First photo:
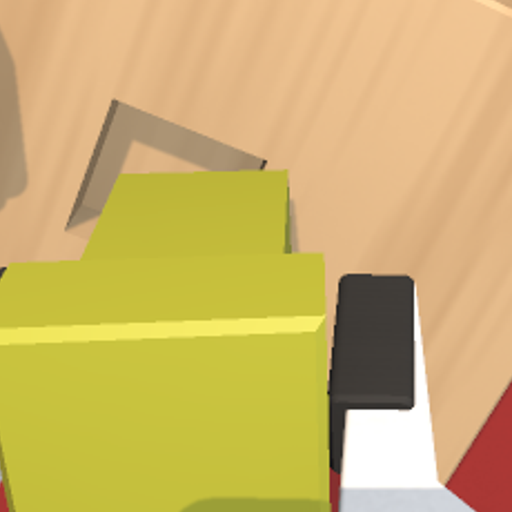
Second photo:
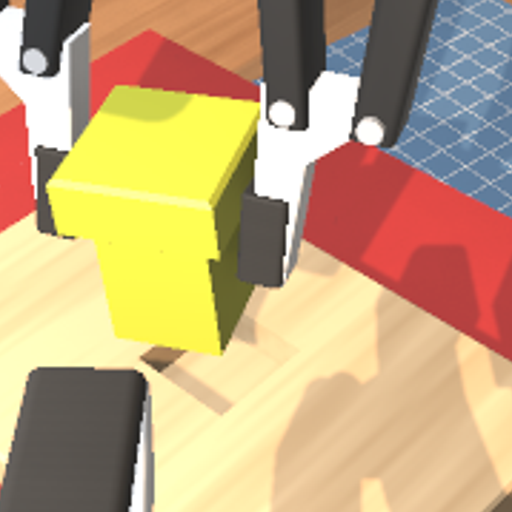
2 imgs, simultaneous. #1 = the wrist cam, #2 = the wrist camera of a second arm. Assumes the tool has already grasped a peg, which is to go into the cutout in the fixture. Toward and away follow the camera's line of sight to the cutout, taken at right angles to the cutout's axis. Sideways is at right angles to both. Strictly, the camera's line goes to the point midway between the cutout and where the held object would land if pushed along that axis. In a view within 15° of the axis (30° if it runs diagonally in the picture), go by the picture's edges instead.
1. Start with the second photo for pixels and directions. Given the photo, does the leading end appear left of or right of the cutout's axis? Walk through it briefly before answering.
Leading end at (188, 307), cutout at (219, 354)
Gap along the axis ≈ 7.3 mm
Pushed straight in, it lands at (190, 333)
Its miss has a component of 27.4 px left
Scale that way ≈ 5.07 px/mm
Offset = 27.4 / 5.07 = 5.4 mm
So: Left

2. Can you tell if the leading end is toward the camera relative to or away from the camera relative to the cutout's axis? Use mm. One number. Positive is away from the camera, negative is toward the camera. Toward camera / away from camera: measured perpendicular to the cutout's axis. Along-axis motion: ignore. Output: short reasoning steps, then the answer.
The second photo: leading end at (188, 307), cutout at (219, 354)
The first photo: leading end at (210, 244), cutout at (164, 196)
Let g be the gap along the axis, d the offset away from the second photo's camera, and s the offset to the right in the second photo
s ≈ -5.4 mm
In the second photo it looks 9.5 mm out along the axis: 0.68 g + 0.73 d + 0.01 s = 9.5
In the first photo it looks 8.2 mm across the axis (right is positive): 0.77 d - 0.64 s = 8.2
Solving: g = 7.4 mm, d = 6.2 mm
So: 6.2

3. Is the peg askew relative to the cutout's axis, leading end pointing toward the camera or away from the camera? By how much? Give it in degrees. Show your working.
Leading end at (188, 307)
30 mm back along its center line: (168, 190)
If it were straight, that would be at (178, 191)
The difference has a component of 2.5 px away from the camera
At about 3.52 px/mm, that's 2.5 / 3.52 = 0.7 mm
Its rear end leans asin(0.7 / 30) = 1° that way, so its leading end points toward the camera
So: Toward, 1°

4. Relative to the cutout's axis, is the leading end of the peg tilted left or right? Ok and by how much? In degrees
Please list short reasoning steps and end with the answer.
Leading end at (188, 307)
30 mm back along its center line: (168, 190)
If it were straight, that would be at (178, 191)
The difference has a component of 9.4 px left
At about 5.5 px/mm, that's 9.4 / 5.5 = 1.7 mm
Its rear end leans asin(1.7 / 30) = 3° that way, so its leading end points right
So: Right, 3°

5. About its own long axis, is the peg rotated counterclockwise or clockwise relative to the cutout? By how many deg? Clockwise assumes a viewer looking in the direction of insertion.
Counterclockwise, 24°

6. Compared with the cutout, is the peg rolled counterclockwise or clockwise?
Counterclockwise

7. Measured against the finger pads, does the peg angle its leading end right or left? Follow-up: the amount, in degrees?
Right, 6°
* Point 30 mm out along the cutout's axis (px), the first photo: (107, 317)
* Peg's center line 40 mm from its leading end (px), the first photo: (168, 452)
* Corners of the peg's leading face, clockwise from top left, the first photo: (119, 173), (288, 169), (293, 308), (136, 314)
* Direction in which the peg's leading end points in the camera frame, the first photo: [-0.09, -0.40, 0.91]
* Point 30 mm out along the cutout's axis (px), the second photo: (211, 242)
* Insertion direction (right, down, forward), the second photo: [0.02, 0.77, 0.64]
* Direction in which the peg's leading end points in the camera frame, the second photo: [0.08, 0.78, 0.62]
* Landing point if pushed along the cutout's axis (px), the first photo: (218, 218)
